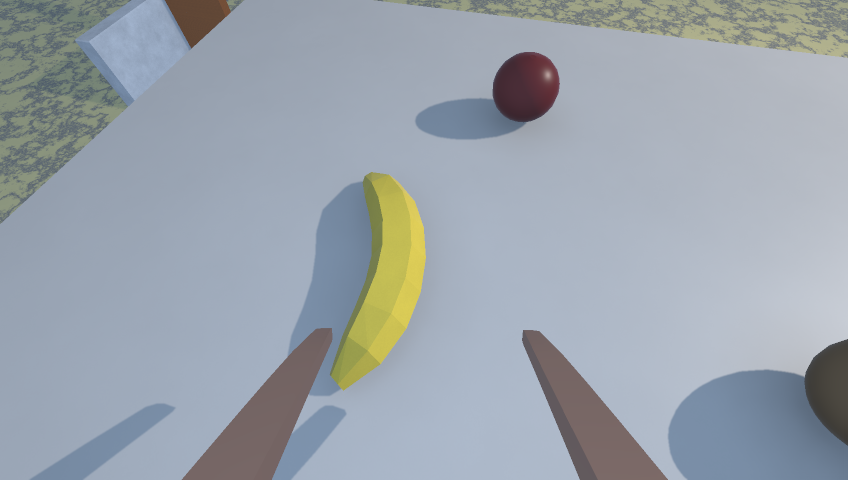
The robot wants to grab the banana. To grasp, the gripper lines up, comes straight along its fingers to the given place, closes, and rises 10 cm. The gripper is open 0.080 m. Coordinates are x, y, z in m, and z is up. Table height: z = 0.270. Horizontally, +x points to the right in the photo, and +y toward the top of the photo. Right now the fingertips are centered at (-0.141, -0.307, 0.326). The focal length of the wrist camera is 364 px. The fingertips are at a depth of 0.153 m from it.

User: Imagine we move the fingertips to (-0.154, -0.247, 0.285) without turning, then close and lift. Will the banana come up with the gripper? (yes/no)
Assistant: yes

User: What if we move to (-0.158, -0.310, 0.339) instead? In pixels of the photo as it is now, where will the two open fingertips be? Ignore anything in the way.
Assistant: (279, 330) and (486, 332)
